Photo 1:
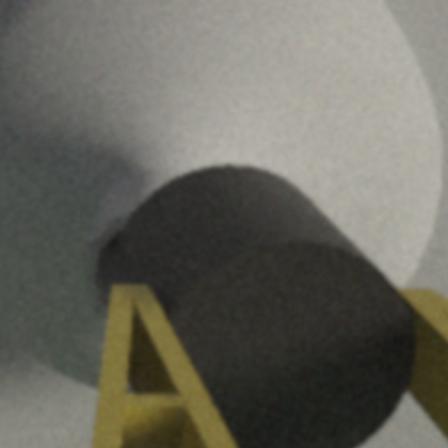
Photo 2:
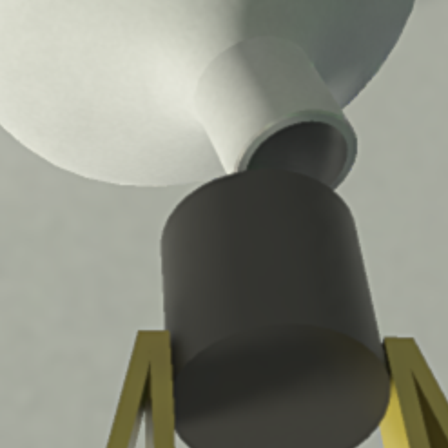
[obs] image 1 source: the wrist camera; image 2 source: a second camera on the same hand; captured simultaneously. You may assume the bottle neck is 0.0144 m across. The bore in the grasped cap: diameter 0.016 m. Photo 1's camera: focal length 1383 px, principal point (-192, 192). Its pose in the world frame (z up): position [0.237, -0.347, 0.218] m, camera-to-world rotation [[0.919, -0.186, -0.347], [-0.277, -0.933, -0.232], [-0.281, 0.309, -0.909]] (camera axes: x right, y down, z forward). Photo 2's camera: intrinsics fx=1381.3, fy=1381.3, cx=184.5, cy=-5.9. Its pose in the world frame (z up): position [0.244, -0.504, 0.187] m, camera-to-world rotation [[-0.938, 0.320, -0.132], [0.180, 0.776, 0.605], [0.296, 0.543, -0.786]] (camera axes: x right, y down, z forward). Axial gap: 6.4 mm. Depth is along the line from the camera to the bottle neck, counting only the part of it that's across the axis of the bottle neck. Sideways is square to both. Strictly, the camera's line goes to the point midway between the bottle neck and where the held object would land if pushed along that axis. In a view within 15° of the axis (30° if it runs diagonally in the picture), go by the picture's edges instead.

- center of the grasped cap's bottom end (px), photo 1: (220, 266)
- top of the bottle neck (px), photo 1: (154, 276)
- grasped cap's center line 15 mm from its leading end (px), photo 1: (265, 330)
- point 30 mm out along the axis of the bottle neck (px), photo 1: (134, 410)
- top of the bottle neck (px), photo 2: (296, 164)
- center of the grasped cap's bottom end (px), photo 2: (258, 241)
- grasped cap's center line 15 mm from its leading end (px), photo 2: (273, 351)
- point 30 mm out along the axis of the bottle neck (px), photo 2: (415, 375)
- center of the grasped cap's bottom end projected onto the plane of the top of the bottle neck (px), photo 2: (238, 201)
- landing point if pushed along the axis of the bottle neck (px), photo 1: (221, 243)
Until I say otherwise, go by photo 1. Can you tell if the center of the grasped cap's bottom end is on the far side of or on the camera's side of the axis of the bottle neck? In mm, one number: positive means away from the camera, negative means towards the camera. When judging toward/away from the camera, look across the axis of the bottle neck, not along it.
-4.2
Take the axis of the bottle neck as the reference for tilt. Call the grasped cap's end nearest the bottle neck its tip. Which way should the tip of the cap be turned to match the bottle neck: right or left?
Right
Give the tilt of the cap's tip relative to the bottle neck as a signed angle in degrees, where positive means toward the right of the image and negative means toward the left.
-14°
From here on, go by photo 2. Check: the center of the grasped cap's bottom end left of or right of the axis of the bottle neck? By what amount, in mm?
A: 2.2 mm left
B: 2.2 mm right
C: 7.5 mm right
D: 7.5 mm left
D
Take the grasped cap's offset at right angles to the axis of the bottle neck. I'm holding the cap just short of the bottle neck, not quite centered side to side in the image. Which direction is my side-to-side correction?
Rightward.
